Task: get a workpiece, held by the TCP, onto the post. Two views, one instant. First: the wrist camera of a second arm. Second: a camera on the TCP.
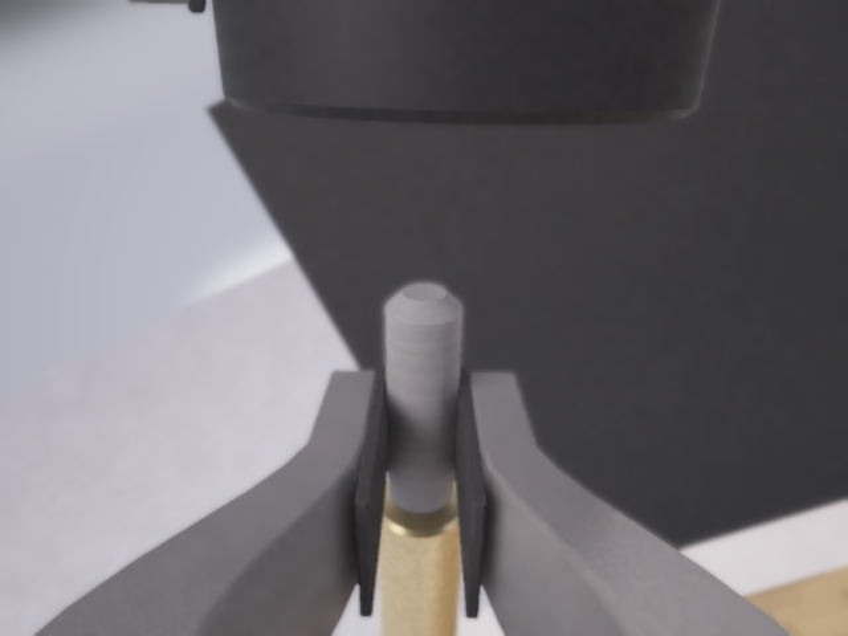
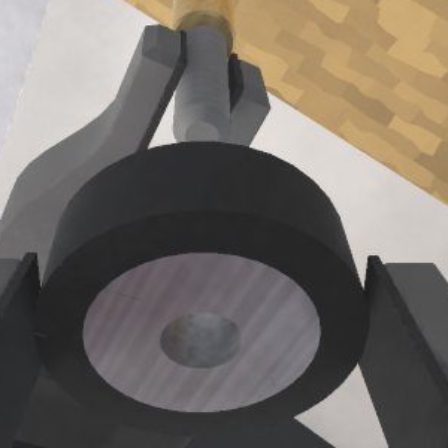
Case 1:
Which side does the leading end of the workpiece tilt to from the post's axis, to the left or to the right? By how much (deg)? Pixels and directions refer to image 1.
0 degrees
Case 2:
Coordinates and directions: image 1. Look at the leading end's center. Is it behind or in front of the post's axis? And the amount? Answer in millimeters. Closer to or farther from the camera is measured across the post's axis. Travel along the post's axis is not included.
in front, 6.0 mm
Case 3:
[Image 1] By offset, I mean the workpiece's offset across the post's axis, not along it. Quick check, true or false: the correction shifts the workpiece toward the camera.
False
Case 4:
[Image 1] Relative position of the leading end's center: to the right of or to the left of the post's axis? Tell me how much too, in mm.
right, 2.8 mm
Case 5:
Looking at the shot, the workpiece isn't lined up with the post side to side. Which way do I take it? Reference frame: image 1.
Left
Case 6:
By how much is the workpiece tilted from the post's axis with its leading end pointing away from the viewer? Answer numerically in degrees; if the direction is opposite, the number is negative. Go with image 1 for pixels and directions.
-3
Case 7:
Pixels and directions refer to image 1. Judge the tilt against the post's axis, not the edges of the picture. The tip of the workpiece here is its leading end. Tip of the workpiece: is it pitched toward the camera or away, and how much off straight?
Toward, 3°
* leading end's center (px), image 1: (456, 105)
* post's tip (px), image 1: (424, 291)
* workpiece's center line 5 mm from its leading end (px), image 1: (459, 44)
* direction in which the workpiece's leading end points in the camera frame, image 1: [-0.02, 0.91, 0.41]
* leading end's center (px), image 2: (199, 262)
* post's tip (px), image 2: (201, 136)
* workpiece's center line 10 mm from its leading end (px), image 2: (201, 316)
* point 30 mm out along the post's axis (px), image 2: (200, 274)
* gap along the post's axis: 21.3 mm
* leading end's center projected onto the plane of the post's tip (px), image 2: (200, 170)
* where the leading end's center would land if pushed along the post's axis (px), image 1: (448, 315)
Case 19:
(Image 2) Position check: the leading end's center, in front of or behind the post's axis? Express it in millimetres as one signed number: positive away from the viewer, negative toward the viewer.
6.6
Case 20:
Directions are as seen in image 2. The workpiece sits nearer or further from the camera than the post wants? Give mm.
Further, 6.6 mm.
